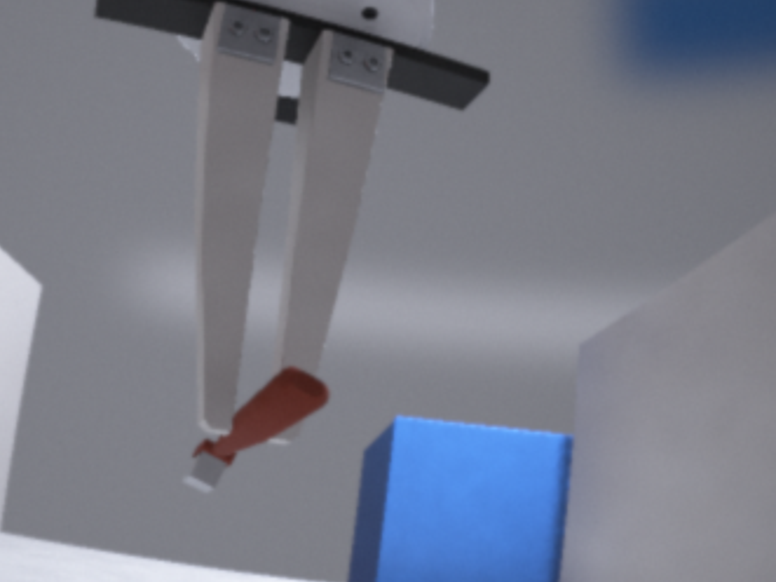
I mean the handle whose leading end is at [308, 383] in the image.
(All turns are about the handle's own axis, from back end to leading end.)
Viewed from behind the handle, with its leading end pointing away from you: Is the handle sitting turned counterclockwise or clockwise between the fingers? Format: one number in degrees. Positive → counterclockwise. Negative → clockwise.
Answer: +19
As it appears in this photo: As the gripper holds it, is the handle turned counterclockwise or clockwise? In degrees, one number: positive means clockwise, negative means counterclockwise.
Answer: +19
